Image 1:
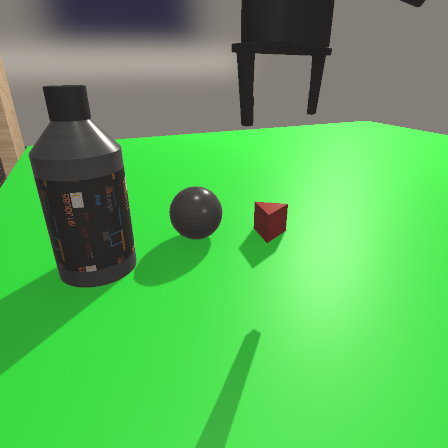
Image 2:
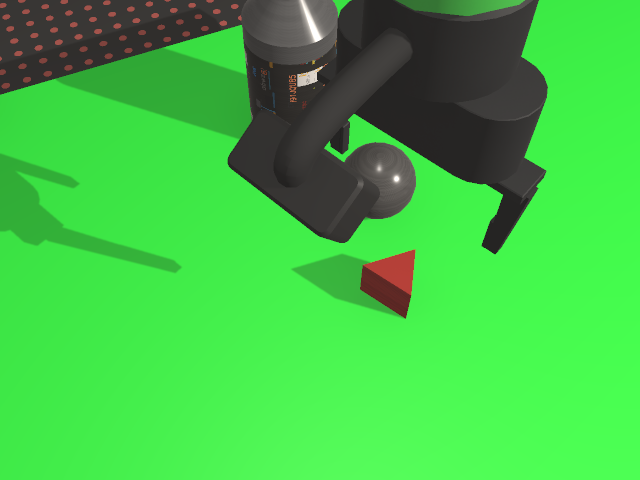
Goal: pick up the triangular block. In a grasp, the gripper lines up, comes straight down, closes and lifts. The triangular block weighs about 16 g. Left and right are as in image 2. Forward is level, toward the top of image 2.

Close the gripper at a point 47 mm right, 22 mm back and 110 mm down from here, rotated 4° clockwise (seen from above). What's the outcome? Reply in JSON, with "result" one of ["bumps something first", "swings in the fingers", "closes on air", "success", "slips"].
{"result": "bumps something first"}
